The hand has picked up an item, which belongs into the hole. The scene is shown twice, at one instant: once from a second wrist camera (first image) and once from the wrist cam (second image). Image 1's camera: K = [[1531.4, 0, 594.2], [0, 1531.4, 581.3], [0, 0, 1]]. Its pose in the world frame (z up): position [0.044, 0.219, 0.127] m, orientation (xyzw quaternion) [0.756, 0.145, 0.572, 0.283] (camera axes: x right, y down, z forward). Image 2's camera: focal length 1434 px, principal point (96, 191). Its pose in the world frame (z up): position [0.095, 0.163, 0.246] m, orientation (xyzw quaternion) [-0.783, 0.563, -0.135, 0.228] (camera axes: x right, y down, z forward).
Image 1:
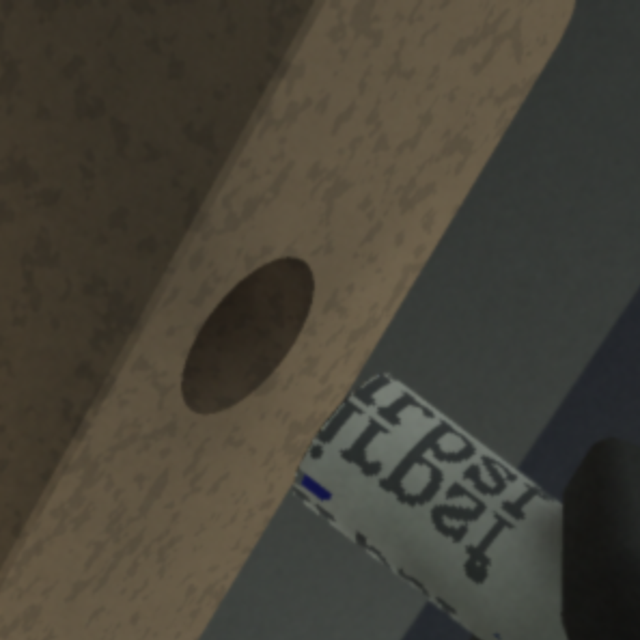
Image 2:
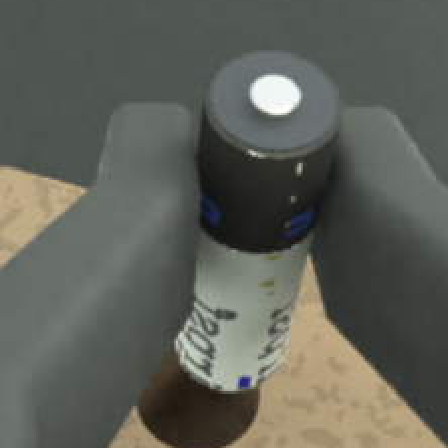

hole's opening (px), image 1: (249, 337)
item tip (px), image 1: (340, 433)
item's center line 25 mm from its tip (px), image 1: (554, 596)
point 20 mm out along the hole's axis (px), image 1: (416, 464)
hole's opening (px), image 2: (197, 393)
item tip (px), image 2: (228, 344)
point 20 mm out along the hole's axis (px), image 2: (199, 330)
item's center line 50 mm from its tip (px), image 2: (273, 99)
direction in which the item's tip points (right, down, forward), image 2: [-0.02, 0.58, 0.81]
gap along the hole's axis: 11 mm
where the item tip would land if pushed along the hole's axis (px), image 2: (225, 377)
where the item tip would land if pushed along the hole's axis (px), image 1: (252, 366)
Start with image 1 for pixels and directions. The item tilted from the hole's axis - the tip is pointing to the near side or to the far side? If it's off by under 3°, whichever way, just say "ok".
near side
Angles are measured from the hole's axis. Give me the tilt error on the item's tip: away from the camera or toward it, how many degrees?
Toward the camera, 6°
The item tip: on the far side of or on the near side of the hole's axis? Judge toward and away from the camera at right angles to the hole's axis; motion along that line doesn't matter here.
far side
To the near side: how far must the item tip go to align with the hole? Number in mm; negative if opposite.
4
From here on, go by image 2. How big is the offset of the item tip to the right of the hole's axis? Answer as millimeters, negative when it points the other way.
4
